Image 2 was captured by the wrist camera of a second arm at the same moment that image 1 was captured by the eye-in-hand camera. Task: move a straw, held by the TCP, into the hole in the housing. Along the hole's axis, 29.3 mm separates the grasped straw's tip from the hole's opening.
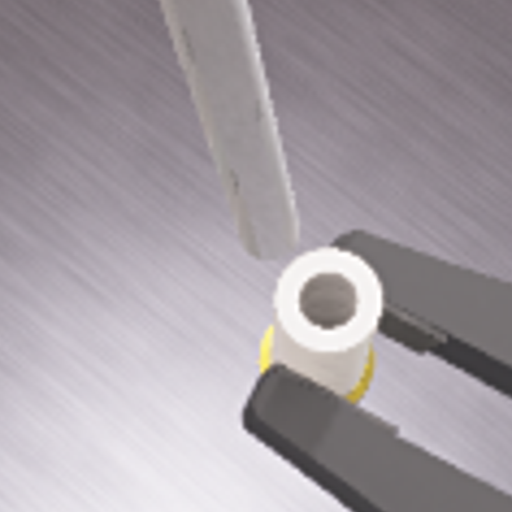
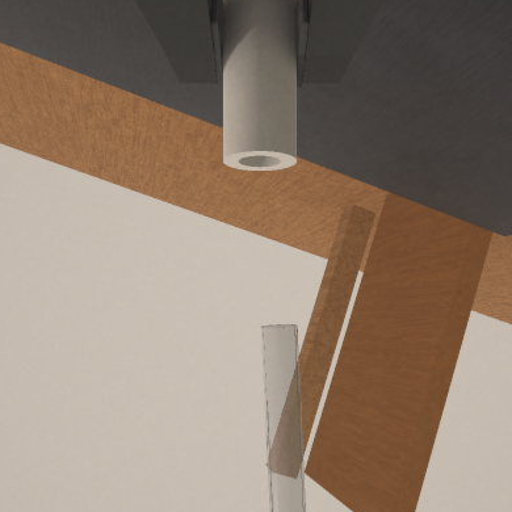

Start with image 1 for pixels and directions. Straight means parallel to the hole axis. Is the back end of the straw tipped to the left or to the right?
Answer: left
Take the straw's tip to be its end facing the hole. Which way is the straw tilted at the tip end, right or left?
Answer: Right
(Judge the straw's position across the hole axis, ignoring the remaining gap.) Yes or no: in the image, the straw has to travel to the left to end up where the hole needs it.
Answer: No
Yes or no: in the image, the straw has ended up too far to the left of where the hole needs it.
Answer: Yes
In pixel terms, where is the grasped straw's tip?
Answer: [269, 231]
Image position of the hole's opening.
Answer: [328, 300]
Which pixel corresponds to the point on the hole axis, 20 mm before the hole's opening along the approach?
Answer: [337, 255]
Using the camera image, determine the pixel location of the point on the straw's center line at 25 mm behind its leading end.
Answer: [249, 160]
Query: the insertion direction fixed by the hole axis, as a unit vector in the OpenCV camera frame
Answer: [0.07, 0.20, 0.98]
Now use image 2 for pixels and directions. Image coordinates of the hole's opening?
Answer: [259, 161]
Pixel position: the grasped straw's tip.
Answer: [279, 326]
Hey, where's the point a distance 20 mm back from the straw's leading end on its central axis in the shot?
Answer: [284, 431]
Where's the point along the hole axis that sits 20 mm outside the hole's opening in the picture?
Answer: [259, 273]
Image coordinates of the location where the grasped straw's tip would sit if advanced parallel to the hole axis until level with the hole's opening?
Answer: [278, 171]
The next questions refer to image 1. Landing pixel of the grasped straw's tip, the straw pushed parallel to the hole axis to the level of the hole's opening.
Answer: [264, 299]
